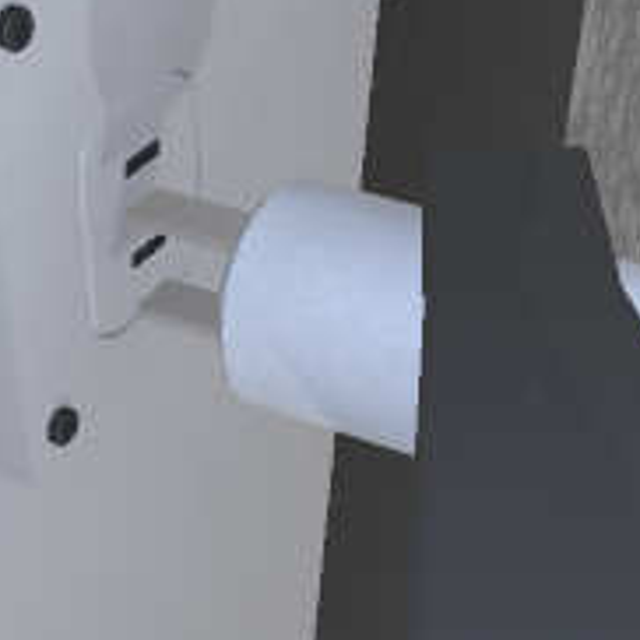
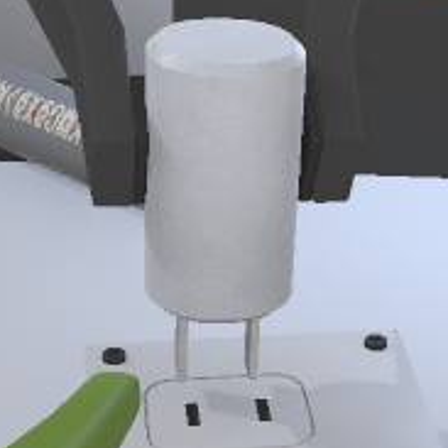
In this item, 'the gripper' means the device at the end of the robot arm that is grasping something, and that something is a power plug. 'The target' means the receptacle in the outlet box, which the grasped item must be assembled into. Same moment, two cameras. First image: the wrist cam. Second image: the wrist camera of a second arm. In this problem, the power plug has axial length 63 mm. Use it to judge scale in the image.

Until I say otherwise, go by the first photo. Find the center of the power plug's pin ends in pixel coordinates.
[144, 251]
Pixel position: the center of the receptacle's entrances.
[145, 204]
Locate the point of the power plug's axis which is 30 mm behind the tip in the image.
[375, 318]
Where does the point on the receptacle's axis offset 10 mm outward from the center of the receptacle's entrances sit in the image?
[217, 225]
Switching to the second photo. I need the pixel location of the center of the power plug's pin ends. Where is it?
[215, 372]
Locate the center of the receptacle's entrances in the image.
[228, 412]
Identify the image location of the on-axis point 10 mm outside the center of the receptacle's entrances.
[228, 365]
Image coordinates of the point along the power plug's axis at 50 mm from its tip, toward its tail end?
[224, 116]
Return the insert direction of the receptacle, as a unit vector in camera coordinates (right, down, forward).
[-0.05, 0.85, 0.53]
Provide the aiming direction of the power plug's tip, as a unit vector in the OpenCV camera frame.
[-0.07, 0.85, 0.52]
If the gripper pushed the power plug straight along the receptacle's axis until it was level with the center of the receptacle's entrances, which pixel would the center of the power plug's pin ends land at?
[215, 392]
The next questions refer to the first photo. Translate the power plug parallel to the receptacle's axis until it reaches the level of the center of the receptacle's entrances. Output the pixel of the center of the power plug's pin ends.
[113, 242]
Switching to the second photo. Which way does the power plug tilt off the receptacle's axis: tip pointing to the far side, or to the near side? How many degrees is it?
Near side, 1°
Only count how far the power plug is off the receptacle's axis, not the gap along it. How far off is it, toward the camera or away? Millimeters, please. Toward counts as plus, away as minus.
-6.5 mm
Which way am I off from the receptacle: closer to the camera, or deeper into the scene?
Deeper into the scene.
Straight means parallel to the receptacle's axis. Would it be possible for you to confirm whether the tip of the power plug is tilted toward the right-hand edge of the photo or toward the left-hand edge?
It is tilted toward the left-hand edge.
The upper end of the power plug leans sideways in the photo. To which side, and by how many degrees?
Right, 2°
